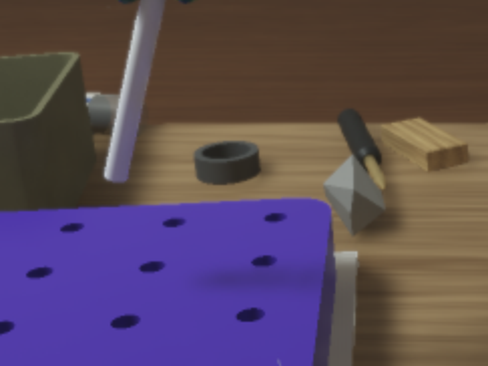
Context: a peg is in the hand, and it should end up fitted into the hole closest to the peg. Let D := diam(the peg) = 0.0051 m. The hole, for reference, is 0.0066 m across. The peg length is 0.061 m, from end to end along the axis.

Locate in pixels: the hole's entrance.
[152, 266]
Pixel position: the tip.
[115, 176]
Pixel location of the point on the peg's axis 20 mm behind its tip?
[131, 99]
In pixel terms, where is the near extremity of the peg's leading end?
[115, 182]
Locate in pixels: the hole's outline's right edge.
[165, 264]
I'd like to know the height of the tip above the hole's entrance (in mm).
28.0
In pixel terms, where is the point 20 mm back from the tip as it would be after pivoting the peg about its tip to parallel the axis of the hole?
[102, 94]
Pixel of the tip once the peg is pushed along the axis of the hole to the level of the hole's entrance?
[133, 284]
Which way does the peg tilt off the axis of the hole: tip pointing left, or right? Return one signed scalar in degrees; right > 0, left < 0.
-18
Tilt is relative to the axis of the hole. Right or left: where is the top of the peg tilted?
right
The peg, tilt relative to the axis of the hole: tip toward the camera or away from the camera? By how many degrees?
9° away
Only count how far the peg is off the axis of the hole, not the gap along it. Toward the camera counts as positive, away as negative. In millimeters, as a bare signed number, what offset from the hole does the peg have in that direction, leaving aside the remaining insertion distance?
8.3
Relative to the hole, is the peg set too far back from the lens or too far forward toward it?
Too far forward toward the lens, 8.3 mm.
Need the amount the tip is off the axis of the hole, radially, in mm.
9.8
